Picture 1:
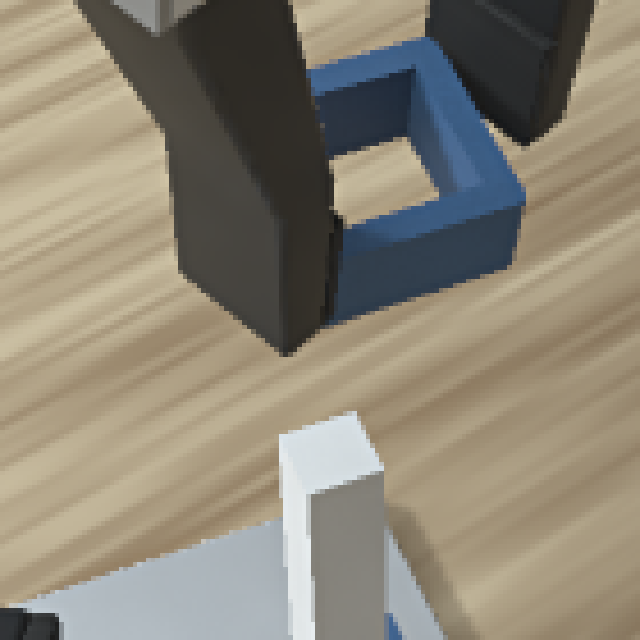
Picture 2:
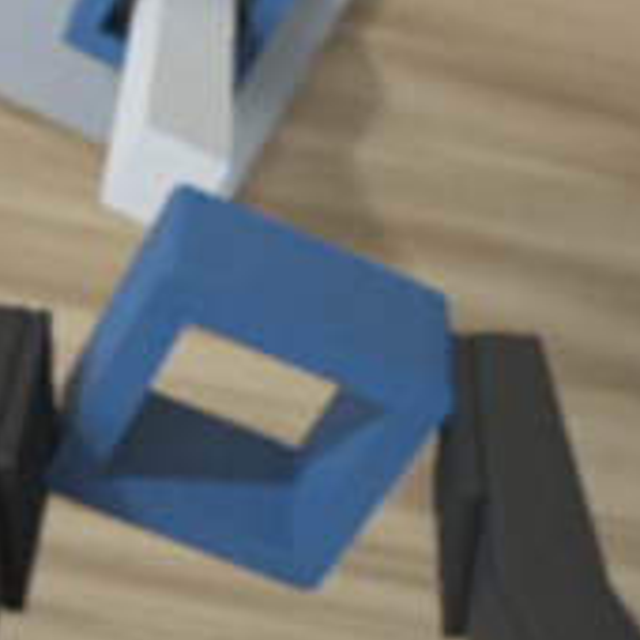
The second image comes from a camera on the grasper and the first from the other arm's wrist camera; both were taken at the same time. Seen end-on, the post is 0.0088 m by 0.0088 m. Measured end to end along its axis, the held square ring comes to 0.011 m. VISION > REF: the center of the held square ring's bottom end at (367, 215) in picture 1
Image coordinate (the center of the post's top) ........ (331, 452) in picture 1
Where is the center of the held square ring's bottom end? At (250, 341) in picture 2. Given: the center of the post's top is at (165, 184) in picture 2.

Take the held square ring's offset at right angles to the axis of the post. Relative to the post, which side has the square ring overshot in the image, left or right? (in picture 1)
Right
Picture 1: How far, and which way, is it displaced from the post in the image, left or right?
4 mm right
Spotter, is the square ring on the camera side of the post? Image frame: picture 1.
No
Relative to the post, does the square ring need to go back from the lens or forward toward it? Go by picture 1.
Forward toward the lens, 6 mm.
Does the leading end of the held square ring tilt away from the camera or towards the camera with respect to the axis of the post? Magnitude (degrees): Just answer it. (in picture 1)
Away, 8 degrees
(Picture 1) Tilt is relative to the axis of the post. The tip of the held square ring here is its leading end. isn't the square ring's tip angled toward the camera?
no
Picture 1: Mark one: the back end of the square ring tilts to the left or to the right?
right
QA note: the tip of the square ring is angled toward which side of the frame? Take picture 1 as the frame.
Left
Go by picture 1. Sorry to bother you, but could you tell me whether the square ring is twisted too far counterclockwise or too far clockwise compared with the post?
Counterclockwise
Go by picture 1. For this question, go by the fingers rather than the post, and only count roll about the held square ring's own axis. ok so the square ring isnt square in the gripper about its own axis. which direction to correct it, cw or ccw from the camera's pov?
ccw
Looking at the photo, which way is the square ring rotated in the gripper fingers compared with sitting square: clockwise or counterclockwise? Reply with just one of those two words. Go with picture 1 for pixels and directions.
clockwise
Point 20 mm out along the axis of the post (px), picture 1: (326, 326)
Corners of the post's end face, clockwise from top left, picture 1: (278, 435), (353, 411), (384, 469), (307, 495)
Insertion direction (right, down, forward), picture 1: [-0.02, 0.68, 0.73]
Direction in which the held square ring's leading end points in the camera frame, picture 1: [-0.10, 0.56, 0.82]
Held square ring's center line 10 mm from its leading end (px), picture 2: (242, 434)
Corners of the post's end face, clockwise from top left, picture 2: (144, 124), (230, 166), (186, 242), (101, 202)
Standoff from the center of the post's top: 0.029 m
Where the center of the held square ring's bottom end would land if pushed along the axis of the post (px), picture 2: (249, 176)
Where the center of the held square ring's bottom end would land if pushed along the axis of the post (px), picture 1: (371, 406)
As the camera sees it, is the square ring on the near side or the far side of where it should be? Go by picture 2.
the near side
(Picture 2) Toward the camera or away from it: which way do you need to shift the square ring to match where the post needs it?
Away
